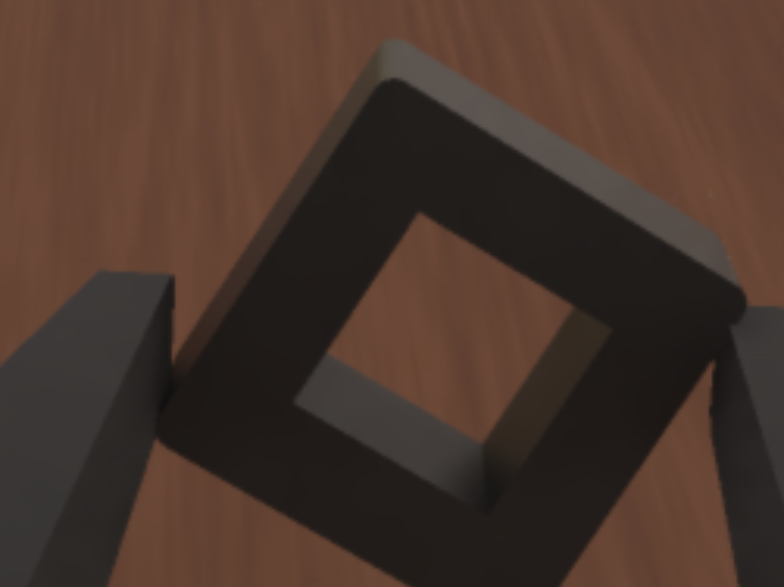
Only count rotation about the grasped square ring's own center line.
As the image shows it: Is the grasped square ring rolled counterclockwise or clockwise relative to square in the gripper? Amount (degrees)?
clockwise, 29°
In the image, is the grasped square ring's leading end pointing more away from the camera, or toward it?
away
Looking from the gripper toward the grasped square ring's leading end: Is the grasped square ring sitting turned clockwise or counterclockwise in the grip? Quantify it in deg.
clockwise, 29°
